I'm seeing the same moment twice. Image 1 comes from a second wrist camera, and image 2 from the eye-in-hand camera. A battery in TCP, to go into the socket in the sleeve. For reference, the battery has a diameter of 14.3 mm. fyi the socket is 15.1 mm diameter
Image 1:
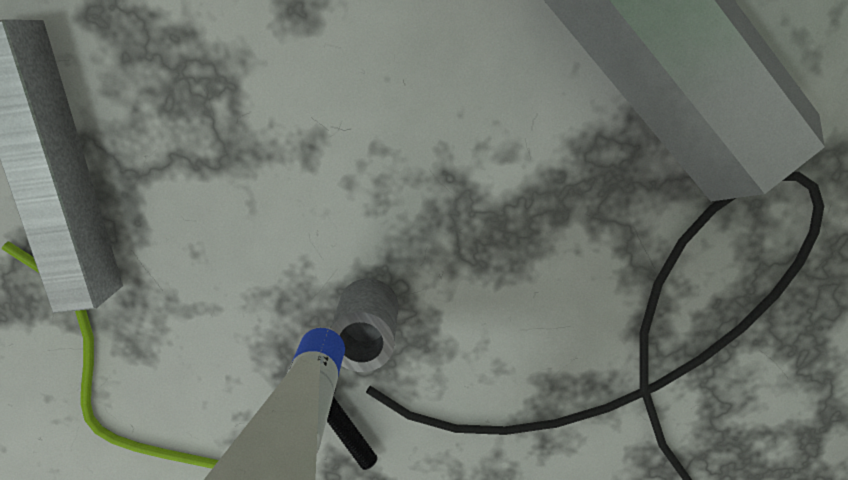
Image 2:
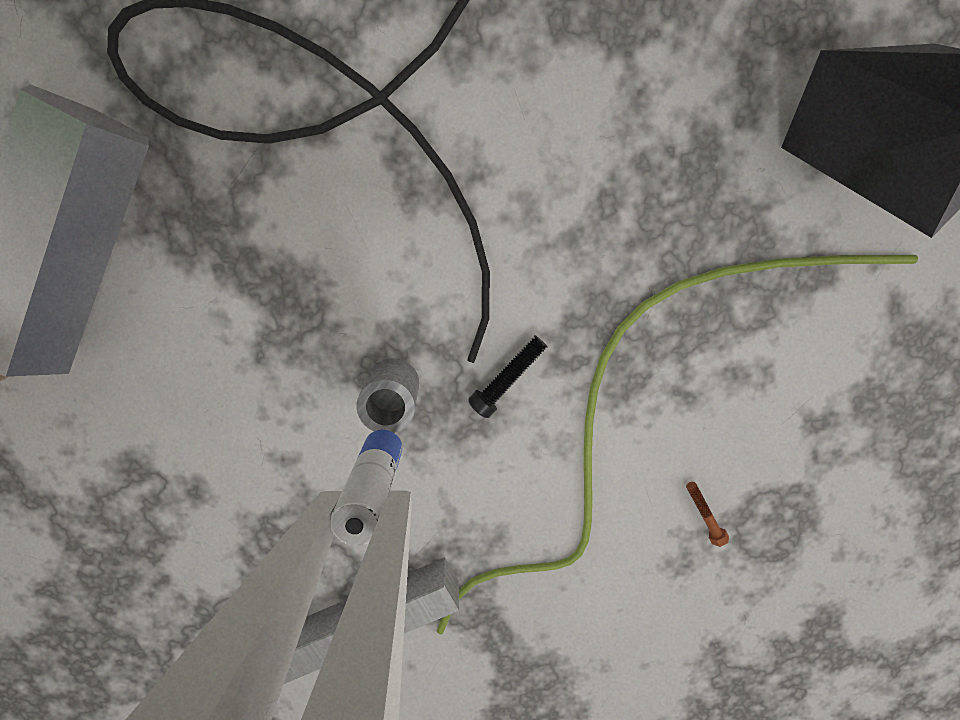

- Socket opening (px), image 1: (360, 342)
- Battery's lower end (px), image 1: (322, 347)
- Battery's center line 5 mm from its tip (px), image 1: (319, 355)
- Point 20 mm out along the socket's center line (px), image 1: (354, 373)
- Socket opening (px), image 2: (385, 407)
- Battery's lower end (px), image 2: (383, 446)
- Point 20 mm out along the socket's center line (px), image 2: (378, 428)
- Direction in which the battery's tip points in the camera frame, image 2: [0.00, -0.29, 0.96]
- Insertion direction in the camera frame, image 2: [-0.04, -0.28, 0.96]
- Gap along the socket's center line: 10.5 mm
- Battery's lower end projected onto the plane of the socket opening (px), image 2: (386, 434)
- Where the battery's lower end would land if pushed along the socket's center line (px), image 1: (327, 332)

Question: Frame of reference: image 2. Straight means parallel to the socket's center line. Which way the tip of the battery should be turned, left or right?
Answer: It should be turned to the left.

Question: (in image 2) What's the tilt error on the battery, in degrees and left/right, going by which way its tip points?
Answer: 2° right

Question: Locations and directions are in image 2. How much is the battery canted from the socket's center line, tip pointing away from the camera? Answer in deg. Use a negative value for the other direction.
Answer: -1

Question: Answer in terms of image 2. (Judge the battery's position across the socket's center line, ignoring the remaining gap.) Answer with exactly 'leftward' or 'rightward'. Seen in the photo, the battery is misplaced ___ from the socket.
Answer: rightward

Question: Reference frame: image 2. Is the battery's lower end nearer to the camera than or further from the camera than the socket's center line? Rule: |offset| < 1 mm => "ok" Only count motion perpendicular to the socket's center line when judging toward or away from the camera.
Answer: Further
